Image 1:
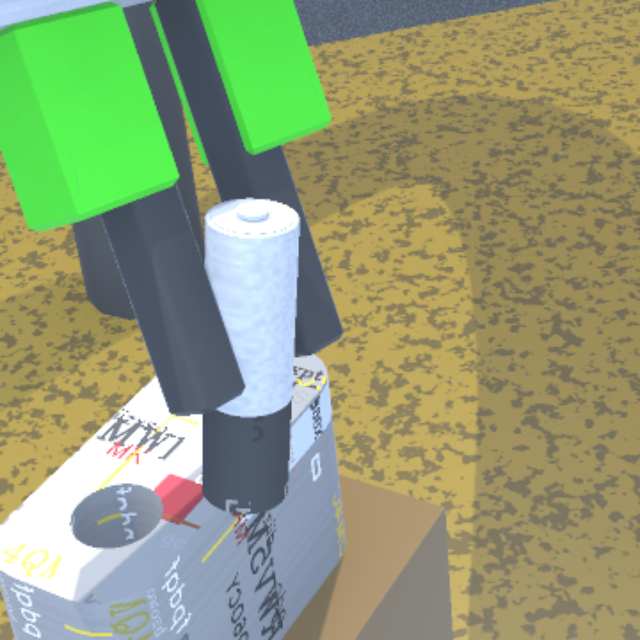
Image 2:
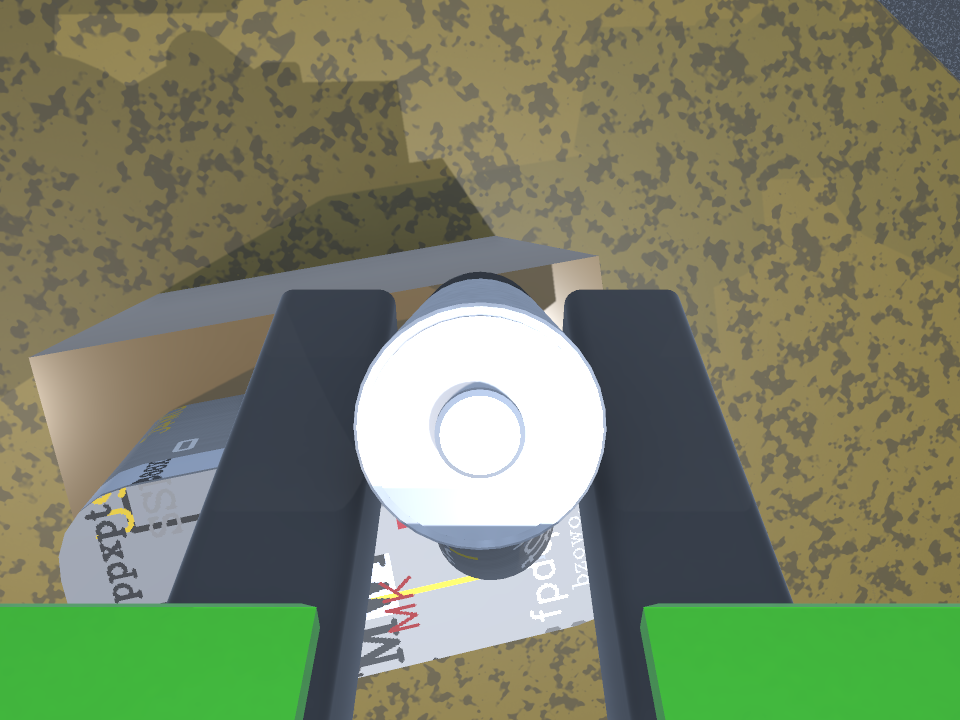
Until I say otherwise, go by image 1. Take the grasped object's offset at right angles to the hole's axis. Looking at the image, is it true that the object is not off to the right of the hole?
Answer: No

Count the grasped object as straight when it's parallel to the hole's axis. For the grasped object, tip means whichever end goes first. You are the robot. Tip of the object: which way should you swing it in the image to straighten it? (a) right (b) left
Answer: a

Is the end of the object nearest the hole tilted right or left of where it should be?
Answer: left

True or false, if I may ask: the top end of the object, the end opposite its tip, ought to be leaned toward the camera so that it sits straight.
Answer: True

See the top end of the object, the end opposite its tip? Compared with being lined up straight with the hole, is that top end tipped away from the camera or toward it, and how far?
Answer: Away from the camera, 4 degrees.

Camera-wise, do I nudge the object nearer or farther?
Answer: farther

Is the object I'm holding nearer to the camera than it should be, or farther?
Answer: It's nearer than it should be.
